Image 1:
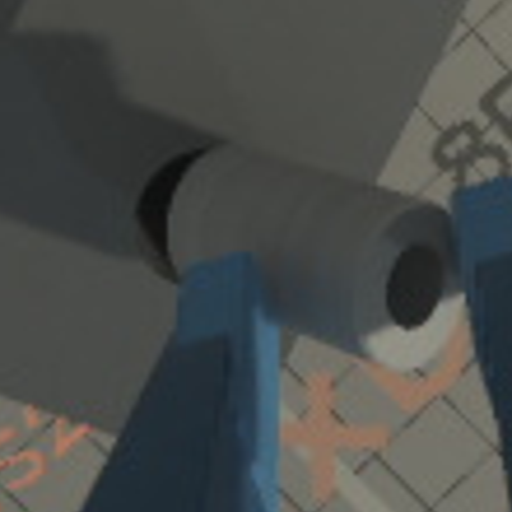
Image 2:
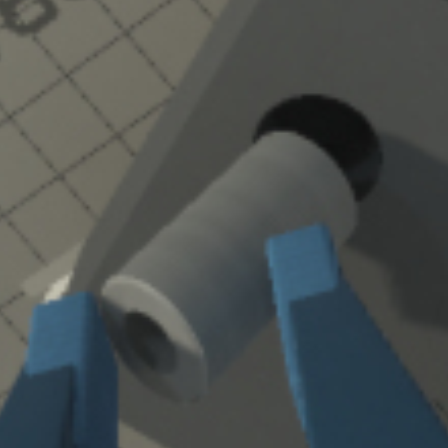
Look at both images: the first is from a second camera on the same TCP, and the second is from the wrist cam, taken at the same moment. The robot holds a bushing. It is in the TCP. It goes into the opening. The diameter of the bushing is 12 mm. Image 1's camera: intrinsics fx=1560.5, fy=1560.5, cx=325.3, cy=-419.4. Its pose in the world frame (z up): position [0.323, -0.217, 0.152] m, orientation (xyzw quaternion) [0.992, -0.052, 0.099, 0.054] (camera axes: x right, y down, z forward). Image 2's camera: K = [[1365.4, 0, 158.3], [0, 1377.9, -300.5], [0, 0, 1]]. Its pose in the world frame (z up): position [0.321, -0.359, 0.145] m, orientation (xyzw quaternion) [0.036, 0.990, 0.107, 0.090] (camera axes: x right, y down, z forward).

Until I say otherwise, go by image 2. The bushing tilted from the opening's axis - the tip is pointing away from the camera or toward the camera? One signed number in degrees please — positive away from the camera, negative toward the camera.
-13

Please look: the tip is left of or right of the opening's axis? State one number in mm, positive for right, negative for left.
-0.8

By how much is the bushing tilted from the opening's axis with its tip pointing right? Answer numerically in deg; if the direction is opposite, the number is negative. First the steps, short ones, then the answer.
Tip at (303, 187)
20 mm back along its center line: (172, 320)
If it were straight, that would be at (287, 324)
The difference has a component of 117.3 px left
At about 11.98 px/mm, that's 117.3 / 11.98 = 9.8 mm
Its rear end leans asin(9.8 / 20) = 29° that way, so its tip points right
So: +29

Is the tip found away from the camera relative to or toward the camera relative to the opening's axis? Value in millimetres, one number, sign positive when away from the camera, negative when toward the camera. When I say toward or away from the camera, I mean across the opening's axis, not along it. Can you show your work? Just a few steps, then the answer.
Image 2: tip at (303, 187), opening at (316, 154)
Image 1: tip at (224, 218), opening at (207, 218)
Let g be the gap along the axis, d the offset away from image 2's camera, and s the offset to the right in image 2
s ≈ -0.8 mm
In image 2 it looks 3.1 mm out along the axis: 0.51 g + 0.86 d = 3.1
In image 1 it looks 0.4 mm out along the axis: 0.48 g - 0.84 d - 0.26 s = 0.4
Solving: g = 3.3 mm, d = 1.7 mm
So: +1.7

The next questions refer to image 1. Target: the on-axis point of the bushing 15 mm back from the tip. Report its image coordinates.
(343, 260)

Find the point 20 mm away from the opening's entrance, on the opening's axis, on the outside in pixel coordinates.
(242, 351)

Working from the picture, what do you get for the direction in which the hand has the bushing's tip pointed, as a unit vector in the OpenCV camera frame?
[-0.66, 0.08, 0.74]

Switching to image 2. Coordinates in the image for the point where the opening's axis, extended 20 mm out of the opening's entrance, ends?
(302, 283)

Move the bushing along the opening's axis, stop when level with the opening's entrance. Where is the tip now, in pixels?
(305, 168)

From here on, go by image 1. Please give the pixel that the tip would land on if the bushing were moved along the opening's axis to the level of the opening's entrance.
(219, 199)

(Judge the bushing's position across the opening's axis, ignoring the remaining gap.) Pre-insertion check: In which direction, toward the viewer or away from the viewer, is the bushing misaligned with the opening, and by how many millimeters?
Toward the viewer, 1.4 mm
